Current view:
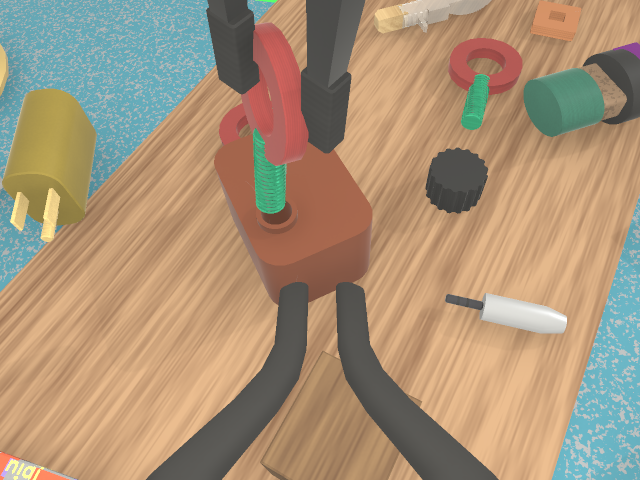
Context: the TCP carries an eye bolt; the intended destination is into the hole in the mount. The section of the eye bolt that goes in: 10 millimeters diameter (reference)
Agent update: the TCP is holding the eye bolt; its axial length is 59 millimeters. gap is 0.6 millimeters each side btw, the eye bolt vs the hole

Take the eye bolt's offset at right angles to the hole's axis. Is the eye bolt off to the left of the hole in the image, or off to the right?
It's off to the left.
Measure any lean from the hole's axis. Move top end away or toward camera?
toward
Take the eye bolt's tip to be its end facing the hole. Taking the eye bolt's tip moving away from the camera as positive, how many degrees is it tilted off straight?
-6°
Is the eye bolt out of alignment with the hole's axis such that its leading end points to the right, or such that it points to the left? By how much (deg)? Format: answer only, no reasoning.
8 degrees left
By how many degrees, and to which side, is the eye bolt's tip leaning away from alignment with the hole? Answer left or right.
8 degrees, left
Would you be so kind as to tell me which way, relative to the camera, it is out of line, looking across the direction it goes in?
Toward the camera
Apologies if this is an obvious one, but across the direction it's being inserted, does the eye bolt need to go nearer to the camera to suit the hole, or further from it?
further
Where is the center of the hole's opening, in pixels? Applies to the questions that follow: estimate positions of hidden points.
(276, 211)
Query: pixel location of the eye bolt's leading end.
(270, 203)
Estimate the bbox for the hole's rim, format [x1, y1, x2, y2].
[260, 198, 292, 224]
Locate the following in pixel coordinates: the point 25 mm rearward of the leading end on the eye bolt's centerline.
(270, 144)
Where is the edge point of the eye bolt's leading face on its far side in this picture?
(268, 192)
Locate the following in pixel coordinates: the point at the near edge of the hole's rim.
(279, 224)
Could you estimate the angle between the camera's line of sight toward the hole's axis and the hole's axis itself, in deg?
35
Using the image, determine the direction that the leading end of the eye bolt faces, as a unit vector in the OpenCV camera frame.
[-0.07, 0.63, 0.77]
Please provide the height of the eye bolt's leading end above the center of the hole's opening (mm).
11
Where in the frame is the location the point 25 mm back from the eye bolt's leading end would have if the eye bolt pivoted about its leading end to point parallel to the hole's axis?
(259, 152)
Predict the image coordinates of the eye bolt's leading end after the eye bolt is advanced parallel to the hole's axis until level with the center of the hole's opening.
(274, 222)
